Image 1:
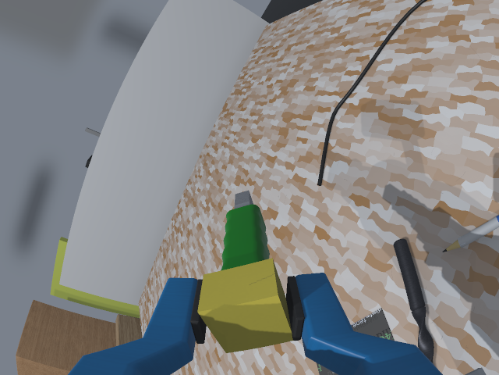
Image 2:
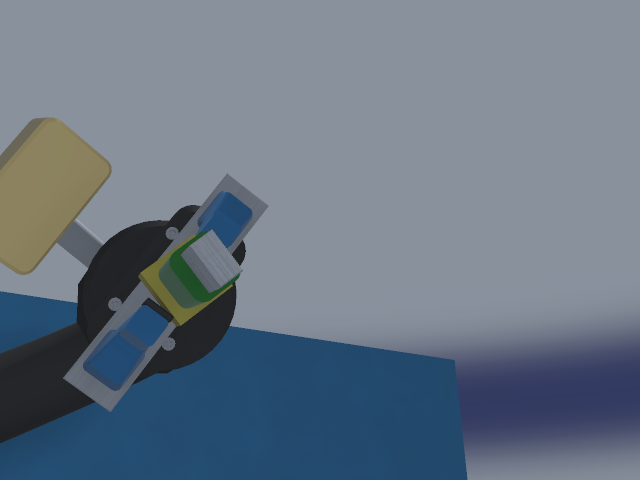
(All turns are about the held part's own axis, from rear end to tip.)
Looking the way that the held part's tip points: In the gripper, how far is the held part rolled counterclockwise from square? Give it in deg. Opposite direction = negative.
15
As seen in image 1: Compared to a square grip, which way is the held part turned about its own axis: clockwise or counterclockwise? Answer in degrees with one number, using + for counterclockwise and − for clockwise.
15
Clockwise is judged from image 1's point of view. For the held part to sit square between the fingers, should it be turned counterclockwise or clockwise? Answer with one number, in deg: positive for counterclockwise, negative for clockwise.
-15
